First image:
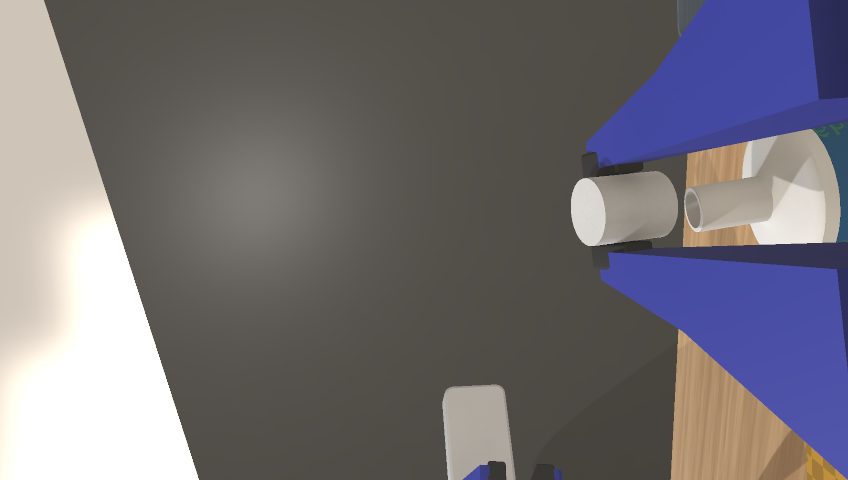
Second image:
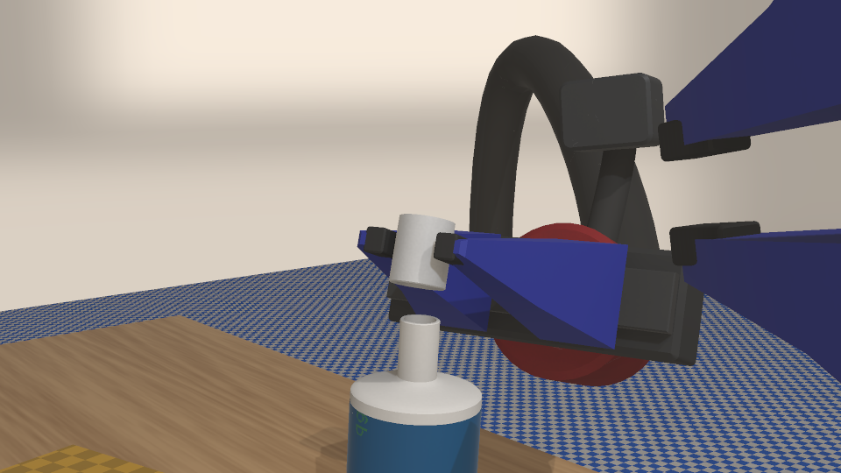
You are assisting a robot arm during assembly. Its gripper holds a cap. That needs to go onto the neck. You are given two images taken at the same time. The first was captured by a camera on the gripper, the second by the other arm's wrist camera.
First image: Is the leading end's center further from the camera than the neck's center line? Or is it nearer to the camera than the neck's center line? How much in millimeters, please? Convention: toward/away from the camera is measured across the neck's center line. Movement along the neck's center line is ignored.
Nearer, 2.1 mm

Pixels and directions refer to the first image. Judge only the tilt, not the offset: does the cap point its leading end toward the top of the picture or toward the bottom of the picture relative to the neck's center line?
Down

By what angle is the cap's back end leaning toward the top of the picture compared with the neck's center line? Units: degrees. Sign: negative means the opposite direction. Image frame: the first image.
2

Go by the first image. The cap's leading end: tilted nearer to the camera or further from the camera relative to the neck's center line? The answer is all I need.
Further
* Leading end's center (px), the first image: (657, 204)
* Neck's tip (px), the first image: (692, 209)
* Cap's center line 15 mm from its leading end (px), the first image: (600, 210)
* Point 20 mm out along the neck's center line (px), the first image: (608, 223)
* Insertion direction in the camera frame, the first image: [0.99, -0.16, -0.06]
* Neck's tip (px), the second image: (420, 319)
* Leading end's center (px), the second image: (416, 285)
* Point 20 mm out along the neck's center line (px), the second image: (424, 246)
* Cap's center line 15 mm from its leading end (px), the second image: (425, 232)
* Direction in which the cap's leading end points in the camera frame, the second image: [-0.16, 0.98, -0.13]
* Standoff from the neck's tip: 8.5 mm
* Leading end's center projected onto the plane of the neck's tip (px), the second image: (415, 316)
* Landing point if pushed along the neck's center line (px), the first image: (694, 198)
